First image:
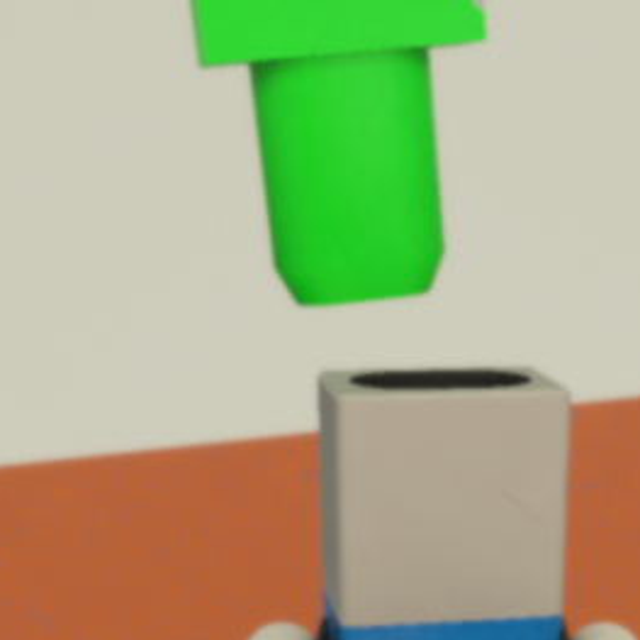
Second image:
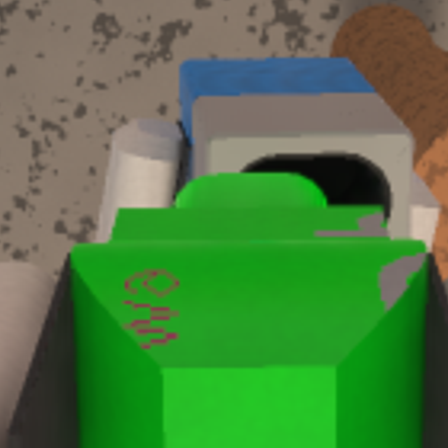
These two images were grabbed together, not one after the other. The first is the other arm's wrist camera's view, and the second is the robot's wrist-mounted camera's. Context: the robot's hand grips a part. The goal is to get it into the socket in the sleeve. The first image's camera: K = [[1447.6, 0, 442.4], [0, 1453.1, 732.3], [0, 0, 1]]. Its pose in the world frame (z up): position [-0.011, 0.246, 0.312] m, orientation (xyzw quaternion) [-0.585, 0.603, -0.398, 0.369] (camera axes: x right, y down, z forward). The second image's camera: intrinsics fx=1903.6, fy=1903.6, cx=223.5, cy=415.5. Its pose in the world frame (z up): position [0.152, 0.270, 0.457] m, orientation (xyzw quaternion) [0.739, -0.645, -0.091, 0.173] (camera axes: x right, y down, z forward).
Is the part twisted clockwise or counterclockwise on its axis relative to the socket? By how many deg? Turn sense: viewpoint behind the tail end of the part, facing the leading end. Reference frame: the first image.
1 deg counterclockwise

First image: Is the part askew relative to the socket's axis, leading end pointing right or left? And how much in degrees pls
5 deg right
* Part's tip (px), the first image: (363, 296)
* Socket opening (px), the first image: (440, 379)
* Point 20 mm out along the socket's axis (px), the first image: (442, 114)
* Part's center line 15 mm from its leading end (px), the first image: (343, 93)
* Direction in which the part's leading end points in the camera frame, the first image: [0.08, 0.91, 0.40]
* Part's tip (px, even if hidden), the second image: (250, 211)
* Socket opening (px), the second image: (310, 204)
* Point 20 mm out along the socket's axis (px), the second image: (340, 262)
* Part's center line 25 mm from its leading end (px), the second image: (250, 293)
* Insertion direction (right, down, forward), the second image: [-0.08, -0.34, 0.94]
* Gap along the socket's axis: 0.006 m
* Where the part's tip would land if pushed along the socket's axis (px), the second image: (243, 193)
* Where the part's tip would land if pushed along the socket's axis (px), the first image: (364, 379)
